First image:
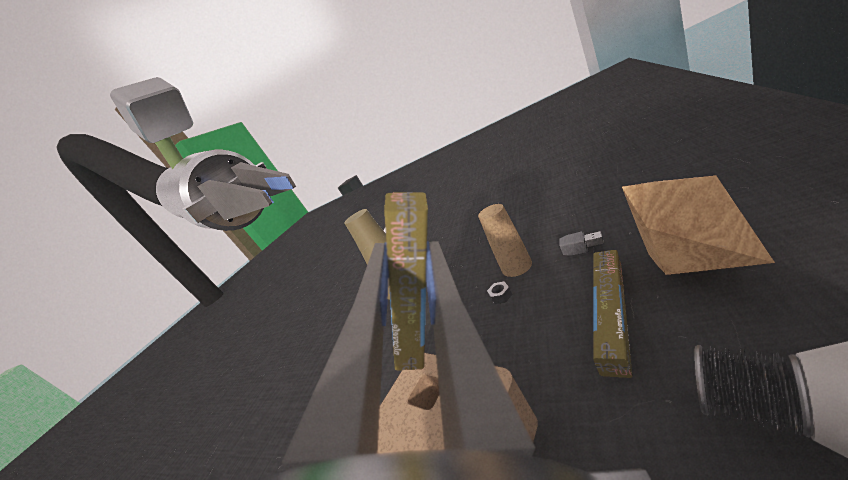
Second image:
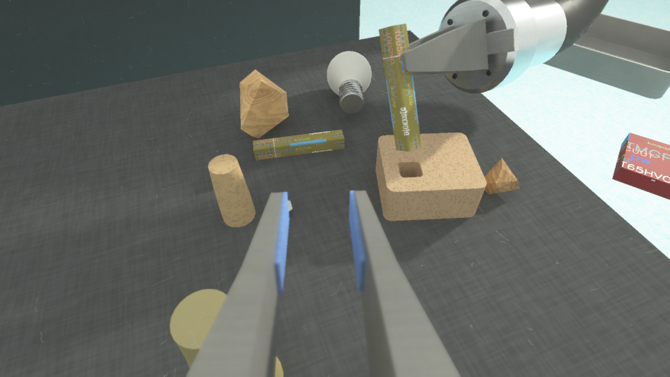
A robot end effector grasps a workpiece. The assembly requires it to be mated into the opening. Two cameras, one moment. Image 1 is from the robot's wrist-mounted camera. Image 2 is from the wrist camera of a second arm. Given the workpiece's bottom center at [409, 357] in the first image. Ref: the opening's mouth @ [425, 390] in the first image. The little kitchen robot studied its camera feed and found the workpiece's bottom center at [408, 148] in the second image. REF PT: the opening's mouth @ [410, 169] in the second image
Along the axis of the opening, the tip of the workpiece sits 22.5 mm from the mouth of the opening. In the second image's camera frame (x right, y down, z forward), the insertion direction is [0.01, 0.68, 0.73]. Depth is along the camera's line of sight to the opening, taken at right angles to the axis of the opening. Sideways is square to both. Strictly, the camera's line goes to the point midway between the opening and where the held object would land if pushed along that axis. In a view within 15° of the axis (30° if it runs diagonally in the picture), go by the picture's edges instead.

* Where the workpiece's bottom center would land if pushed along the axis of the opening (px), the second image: [405, 169]
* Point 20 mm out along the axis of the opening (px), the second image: [413, 150]
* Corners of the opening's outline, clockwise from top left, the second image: [397, 162], [418, 161], [423, 176], [401, 177]
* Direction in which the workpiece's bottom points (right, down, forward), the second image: [0.19, 0.93, 0.32]
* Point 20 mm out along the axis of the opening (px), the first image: [407, 366]

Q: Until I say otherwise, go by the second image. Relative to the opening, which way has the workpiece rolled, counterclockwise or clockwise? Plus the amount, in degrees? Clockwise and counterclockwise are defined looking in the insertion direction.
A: 36° counterclockwise
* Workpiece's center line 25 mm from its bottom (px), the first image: [408, 323]
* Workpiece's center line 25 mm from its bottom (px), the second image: [404, 116]
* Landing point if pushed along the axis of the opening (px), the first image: [429, 384]

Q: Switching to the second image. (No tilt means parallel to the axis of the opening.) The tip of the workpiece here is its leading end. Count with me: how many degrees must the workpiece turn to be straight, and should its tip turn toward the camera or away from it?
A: 25 degrees, away from the camera.

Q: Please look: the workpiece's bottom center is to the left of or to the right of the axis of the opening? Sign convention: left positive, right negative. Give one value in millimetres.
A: 3.9

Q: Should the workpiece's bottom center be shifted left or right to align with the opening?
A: Right

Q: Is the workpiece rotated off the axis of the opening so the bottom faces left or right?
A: Right

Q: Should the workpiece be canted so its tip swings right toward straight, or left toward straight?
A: Left

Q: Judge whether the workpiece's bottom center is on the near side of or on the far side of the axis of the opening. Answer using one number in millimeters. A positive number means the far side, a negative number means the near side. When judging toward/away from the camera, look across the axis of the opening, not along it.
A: -1.0

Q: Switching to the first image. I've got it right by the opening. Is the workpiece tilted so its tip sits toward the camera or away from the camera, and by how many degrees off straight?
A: Tip away from the camera, 22°

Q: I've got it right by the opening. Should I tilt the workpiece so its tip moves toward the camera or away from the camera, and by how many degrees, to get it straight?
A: Tip toward the camera, 22°
